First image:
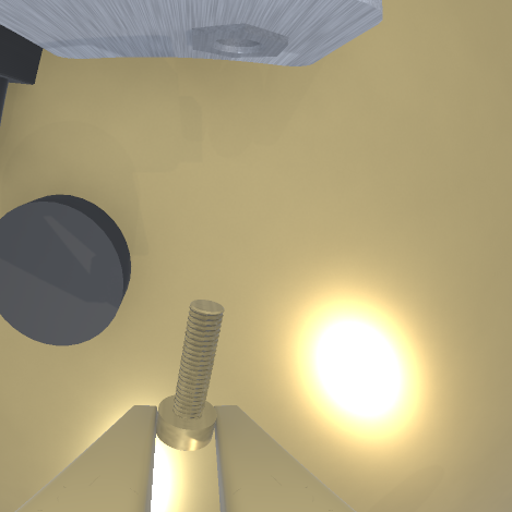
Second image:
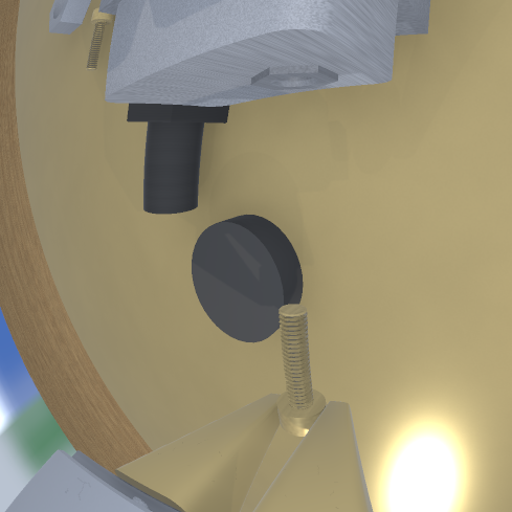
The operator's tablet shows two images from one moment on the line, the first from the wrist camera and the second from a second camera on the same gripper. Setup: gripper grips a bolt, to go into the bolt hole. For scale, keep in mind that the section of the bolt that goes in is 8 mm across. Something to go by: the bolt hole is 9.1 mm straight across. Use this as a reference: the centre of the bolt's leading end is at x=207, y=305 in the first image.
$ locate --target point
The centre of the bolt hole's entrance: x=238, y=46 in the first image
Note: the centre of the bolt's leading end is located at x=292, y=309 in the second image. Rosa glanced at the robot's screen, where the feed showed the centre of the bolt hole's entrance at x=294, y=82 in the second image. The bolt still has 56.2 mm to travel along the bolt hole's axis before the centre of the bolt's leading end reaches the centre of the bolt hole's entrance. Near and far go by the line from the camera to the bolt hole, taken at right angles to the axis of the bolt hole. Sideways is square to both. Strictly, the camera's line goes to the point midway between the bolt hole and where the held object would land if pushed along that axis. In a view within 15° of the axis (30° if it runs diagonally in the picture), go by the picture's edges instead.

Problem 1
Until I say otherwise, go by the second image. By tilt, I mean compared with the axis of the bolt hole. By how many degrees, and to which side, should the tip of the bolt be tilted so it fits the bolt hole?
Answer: 7° to the left
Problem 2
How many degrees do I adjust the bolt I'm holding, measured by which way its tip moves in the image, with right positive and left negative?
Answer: -7°
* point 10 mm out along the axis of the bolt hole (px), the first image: x=235, y=92
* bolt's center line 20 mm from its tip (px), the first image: x=193, y=380
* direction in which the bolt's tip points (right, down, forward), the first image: [0.14, -0.95, -0.27]
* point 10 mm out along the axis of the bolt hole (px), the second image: x=292, y=123
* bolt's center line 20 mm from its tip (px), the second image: x=297, y=374
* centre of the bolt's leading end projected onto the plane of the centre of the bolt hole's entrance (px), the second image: x=280, y=83
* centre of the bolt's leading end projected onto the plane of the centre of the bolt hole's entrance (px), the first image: x=222, y=43
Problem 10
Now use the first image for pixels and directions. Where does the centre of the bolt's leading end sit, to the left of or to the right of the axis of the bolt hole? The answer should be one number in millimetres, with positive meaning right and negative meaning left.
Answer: -3.1
